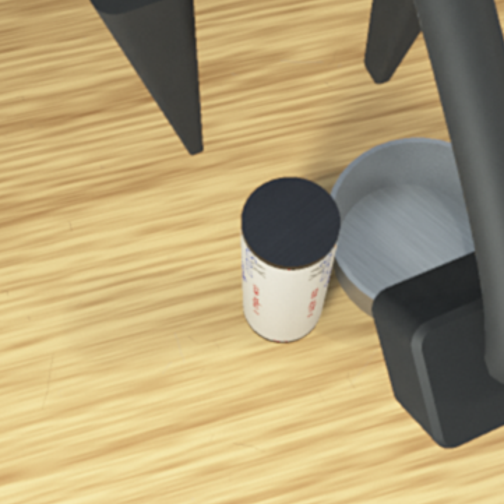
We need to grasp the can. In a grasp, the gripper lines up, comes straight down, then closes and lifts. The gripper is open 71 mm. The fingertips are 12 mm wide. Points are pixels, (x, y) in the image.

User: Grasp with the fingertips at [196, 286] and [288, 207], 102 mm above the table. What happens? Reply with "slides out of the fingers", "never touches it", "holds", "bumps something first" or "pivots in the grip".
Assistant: bumps something first
